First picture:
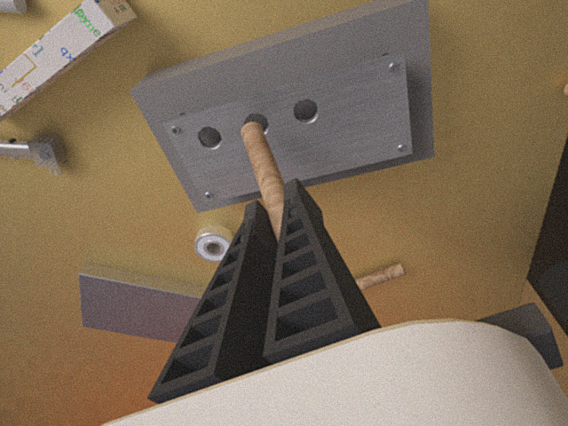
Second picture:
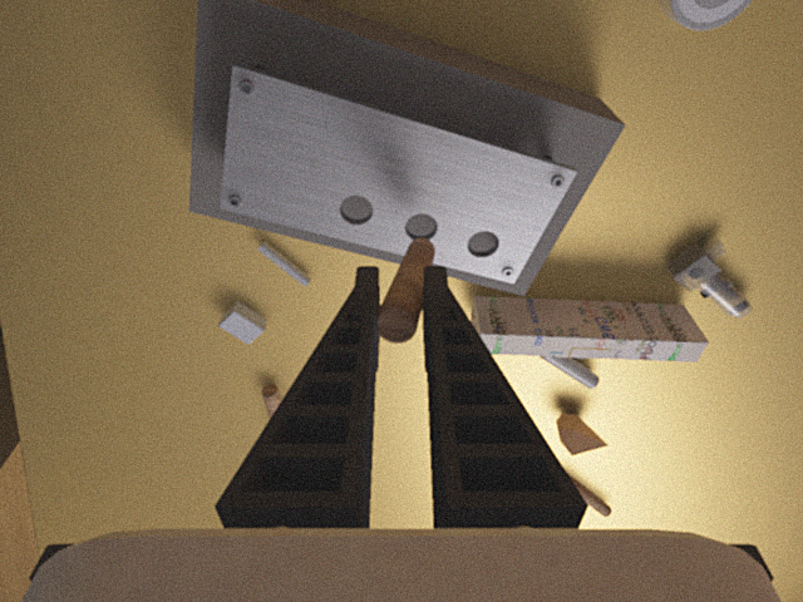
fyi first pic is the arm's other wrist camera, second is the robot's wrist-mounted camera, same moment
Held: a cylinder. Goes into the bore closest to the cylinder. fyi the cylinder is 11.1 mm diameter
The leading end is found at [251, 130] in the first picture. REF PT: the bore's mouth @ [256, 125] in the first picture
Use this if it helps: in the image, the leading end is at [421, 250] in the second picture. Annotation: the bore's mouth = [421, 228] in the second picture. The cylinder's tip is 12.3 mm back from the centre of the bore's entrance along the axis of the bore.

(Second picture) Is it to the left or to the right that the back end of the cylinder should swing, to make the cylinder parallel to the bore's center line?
Right
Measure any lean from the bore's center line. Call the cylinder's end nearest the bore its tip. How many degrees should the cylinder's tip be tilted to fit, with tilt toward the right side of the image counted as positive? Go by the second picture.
-5.6°
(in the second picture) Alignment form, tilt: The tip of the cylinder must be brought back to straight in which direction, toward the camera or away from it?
The tip must be brought back 20.2° toward the camera.
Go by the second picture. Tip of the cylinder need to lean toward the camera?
Yes
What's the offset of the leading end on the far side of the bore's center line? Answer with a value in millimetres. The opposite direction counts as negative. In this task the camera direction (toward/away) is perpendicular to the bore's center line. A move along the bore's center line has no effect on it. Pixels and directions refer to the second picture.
+3.1
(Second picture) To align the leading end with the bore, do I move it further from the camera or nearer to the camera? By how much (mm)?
3.1 mm nearer
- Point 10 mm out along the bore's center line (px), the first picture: [255, 133]
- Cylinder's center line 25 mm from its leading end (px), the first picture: [263, 161]
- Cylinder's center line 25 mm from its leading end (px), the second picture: [415, 268]
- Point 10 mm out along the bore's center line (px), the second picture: [422, 241]
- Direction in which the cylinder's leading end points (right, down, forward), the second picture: [0.12, -0.34, 0.93]
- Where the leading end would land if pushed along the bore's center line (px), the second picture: [420, 234]
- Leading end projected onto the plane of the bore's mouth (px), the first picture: [253, 120]
